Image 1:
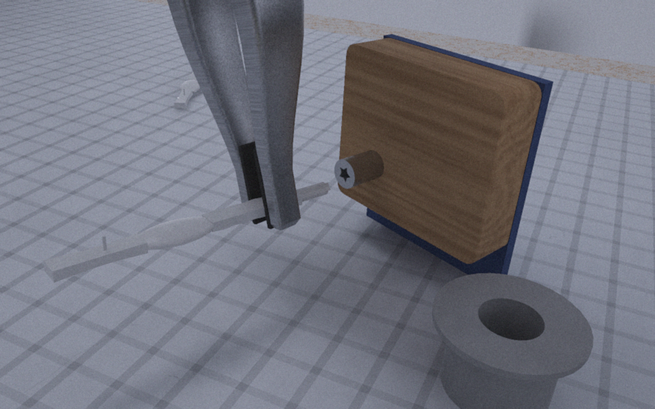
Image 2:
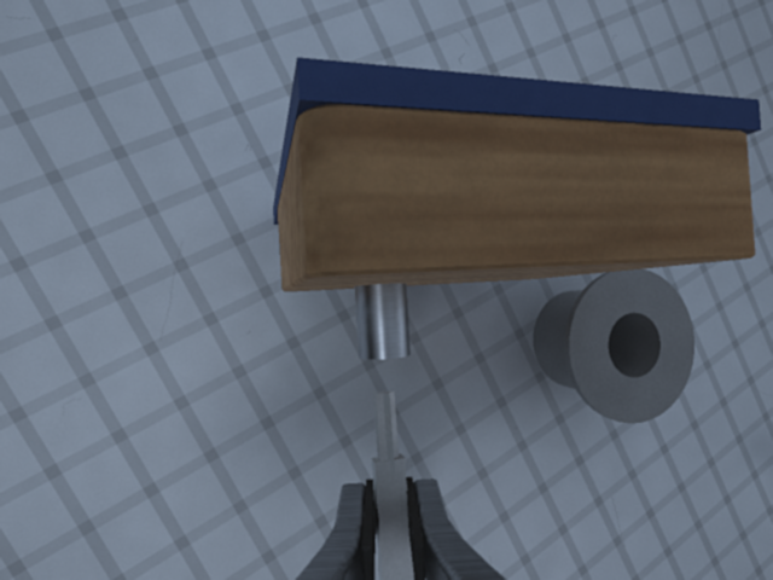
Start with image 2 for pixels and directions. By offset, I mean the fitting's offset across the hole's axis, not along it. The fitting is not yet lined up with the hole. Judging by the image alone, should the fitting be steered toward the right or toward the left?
Toward the right

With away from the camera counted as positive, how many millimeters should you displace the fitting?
-2.7 mm

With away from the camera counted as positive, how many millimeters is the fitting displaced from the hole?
2.7 mm

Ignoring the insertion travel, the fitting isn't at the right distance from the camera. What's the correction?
Bring it closer to the camera.

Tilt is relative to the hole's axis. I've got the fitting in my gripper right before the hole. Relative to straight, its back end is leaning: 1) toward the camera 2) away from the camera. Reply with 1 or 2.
1

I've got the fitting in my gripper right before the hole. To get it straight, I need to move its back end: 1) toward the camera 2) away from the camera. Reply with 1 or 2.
2
